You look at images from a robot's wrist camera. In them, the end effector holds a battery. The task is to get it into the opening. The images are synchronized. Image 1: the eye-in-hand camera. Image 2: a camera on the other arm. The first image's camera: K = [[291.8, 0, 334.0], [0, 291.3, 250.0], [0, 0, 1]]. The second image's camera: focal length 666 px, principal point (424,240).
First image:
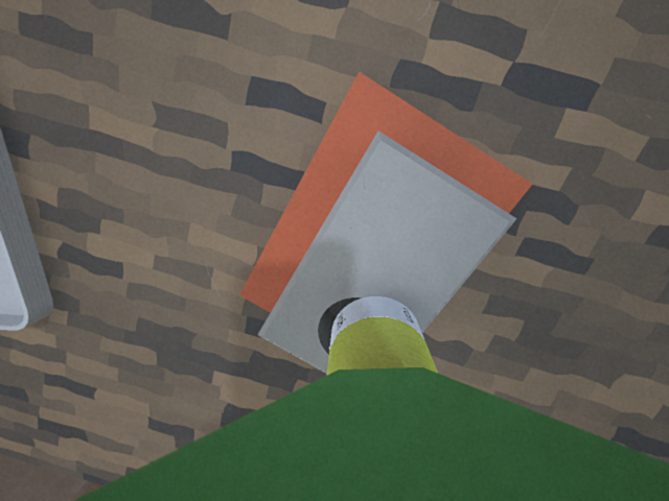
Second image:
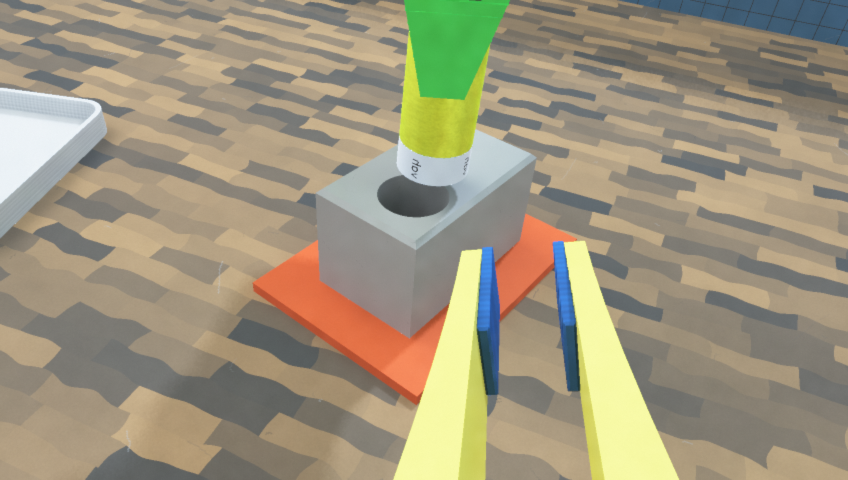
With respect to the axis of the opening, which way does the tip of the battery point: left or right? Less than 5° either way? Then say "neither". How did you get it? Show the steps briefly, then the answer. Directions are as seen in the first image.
Tip at (375,335)
10 mm back along its center line: (378,356)
If it were straight, that would be at (376,356)
The difference has a component of 1.5 px right
At about 3.8 px/mm, that's 1.5 / 3.8 = 0.4 mm
Its rear end leans asin(0.4 / 10) = 2° that way, so its tip points left
=> neither
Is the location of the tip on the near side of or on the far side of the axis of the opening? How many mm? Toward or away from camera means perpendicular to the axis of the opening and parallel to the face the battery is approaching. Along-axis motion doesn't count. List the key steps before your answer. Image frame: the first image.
The first image: tip at (375,335), opening at (356,333)
The second image: tip at (432,166), opening at (413,195)
Let g be the gap along the axis, d the offset away from the first image's camera, and s the offset to the right in the first image
s ≈ 5.8 mm
In the first image it looks 0.2 mm out along the axis: 0.54 g + 0.84 d - 0.04 s = 0.2
In the second image it looks 10.8 mm out along the axis: 0.81 g - 0.58 d - 0.04 s = 10.8
Solving: g = 9.6 mm, d = -5.6 mm
=> 5.6 mm to the near side
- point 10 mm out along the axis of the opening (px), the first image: (356,351)
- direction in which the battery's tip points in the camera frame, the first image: [0.06, -0.29, 0.96]
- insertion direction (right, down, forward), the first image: [0.10, -0.29, 0.95]
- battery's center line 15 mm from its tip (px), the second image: (437,130)
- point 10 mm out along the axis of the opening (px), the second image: (415,172)
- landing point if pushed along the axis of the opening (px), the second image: (430,187)
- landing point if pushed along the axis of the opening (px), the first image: (374,318)
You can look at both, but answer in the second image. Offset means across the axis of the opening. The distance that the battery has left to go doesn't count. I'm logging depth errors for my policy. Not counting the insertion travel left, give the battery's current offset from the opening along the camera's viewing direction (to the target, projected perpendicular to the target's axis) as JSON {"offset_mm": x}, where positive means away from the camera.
{"offset_mm": 5.3}
